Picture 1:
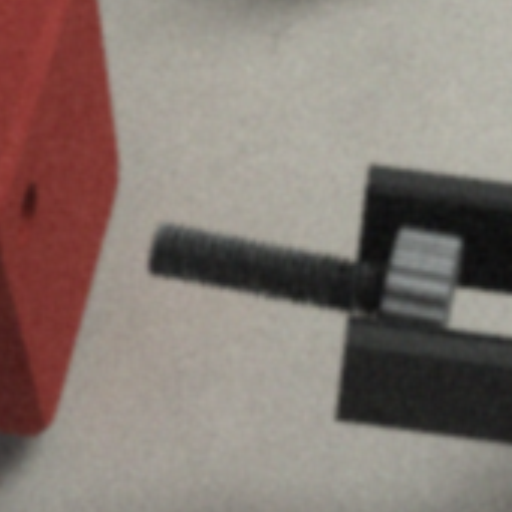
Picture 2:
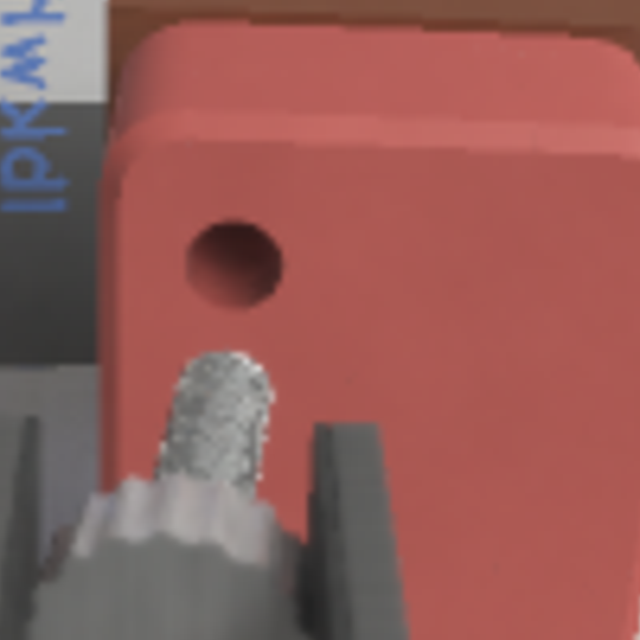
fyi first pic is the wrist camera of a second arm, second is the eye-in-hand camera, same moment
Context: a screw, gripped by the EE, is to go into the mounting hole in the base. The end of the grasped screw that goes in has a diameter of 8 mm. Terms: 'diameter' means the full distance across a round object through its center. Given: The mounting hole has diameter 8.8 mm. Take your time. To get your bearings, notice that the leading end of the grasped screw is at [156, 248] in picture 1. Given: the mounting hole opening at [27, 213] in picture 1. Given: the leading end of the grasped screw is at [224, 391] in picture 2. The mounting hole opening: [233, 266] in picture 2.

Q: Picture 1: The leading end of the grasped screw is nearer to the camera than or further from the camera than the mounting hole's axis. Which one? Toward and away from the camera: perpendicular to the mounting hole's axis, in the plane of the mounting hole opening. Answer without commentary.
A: Further

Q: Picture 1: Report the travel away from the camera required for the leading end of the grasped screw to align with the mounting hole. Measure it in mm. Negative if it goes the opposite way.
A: -3

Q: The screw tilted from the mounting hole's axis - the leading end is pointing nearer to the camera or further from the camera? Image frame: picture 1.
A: Further

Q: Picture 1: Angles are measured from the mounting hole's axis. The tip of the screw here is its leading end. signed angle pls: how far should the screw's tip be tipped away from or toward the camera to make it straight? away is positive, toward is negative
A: -4.2°

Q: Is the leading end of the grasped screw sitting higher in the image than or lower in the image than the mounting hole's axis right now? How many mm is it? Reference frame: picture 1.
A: 2 mm lower

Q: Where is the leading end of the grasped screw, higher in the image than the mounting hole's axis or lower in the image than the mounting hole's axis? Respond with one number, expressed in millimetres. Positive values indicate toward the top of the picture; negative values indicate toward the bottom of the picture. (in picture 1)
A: -2
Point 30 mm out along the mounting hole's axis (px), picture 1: [245, 246]
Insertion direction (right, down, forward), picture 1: [-0.99, -0.15, 0.06]
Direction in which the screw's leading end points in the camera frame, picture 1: [-0.97, -0.18, 0.13]
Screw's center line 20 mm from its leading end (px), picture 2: [199, 508]
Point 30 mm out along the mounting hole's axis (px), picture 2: [227, 430]
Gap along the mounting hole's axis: 18 mm
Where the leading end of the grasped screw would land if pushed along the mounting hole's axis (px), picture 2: [228, 299]
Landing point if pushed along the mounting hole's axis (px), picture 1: [29, 228]
